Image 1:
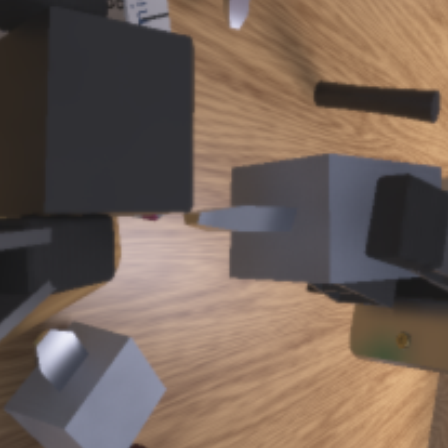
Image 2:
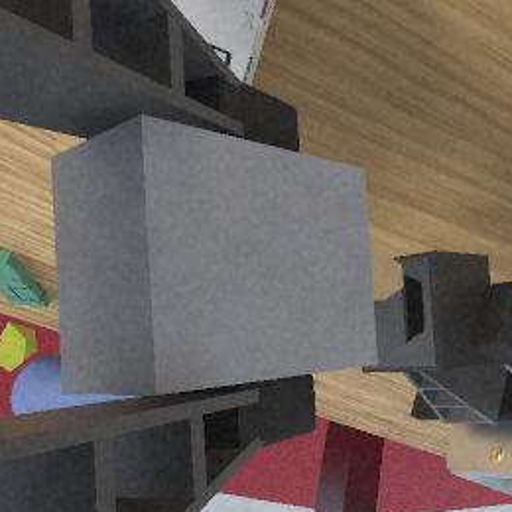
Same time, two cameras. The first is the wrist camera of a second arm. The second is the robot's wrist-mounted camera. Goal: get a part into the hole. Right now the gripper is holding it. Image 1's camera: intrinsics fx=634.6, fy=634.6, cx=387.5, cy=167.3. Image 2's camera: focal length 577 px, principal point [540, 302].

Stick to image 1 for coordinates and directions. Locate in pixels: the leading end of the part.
[191, 218]
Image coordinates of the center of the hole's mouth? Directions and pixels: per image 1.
[150, 174]
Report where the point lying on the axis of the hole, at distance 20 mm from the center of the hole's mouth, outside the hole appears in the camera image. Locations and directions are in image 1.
[247, 178]
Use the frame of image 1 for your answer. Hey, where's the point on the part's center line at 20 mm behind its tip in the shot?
[275, 220]
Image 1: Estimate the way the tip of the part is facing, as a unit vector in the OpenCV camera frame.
[-0.68, -0.07, -0.73]
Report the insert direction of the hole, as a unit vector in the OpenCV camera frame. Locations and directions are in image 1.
[-0.68, -0.05, -0.73]
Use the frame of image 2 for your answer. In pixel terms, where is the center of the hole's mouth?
[413, 306]
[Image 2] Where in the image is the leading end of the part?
[399, 276]
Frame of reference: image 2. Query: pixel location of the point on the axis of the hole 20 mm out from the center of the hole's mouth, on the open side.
[345, 308]
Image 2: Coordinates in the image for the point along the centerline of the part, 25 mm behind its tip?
[299, 272]
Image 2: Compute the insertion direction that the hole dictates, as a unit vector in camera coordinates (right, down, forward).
[0.53, -0.01, 0.85]
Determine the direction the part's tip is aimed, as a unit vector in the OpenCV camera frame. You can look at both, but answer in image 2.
[0.51, -0.01, 0.86]
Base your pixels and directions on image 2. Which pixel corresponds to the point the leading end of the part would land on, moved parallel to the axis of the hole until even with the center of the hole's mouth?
[435, 277]
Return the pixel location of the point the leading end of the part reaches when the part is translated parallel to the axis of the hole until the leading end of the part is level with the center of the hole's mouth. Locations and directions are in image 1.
[133, 219]
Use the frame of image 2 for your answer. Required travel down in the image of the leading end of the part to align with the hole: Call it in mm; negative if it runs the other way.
6.9
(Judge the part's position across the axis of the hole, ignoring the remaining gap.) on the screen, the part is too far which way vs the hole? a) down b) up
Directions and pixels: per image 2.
b
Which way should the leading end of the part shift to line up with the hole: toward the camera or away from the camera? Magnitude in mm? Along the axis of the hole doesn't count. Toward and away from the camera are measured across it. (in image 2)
7.0 mm away
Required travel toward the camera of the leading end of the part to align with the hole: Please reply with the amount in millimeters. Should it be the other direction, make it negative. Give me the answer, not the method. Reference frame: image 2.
-7.0
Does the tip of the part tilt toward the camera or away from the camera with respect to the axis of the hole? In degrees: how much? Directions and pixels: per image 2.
1° away
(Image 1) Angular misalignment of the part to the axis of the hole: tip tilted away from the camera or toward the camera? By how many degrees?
0°
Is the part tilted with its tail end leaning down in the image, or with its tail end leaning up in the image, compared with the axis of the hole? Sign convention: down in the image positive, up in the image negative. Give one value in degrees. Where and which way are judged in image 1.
1
